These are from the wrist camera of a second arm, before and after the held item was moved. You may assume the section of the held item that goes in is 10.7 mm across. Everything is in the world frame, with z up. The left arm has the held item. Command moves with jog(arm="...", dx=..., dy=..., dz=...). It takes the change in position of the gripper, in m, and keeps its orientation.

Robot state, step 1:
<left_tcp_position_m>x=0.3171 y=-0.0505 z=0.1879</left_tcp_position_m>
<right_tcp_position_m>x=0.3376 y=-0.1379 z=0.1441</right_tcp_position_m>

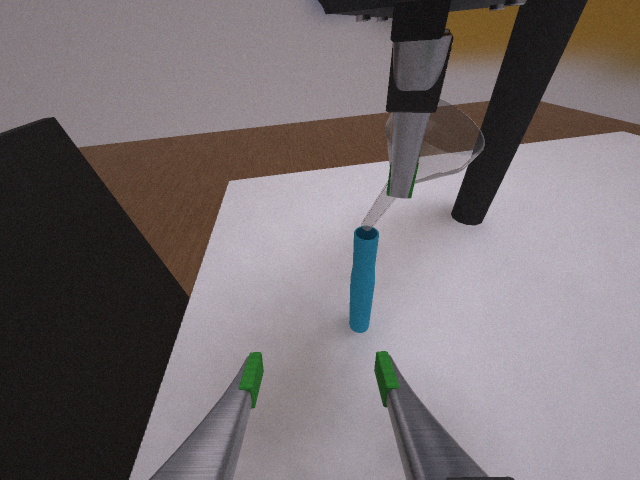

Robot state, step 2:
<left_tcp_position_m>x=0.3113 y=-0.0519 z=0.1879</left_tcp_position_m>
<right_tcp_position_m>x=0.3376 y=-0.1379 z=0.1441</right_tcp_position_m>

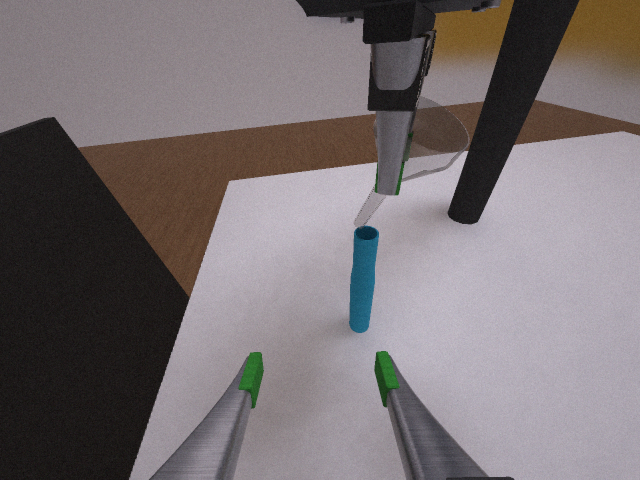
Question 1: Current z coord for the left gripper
0.1879
